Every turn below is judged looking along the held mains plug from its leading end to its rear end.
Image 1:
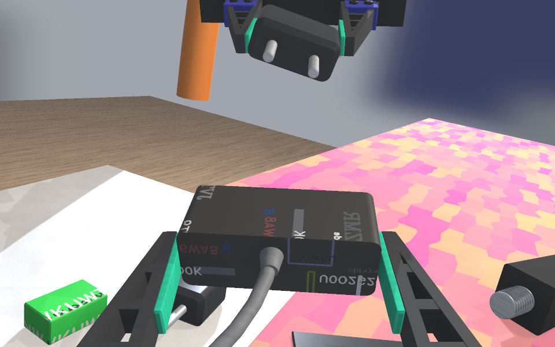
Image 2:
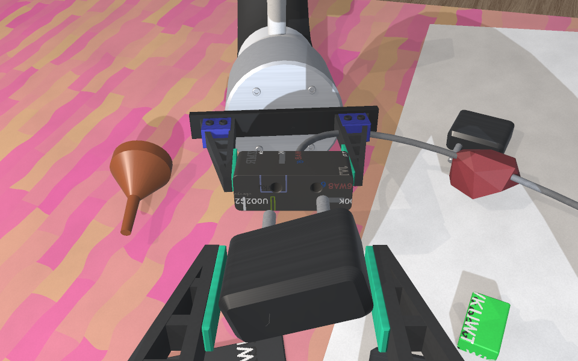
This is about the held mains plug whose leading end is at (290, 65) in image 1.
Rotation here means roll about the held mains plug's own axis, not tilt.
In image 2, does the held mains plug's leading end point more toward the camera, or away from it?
Away
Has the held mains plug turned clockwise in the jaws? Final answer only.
Yes
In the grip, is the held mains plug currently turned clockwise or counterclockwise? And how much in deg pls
Clockwise, 18°
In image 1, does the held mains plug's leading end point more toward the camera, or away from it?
Toward
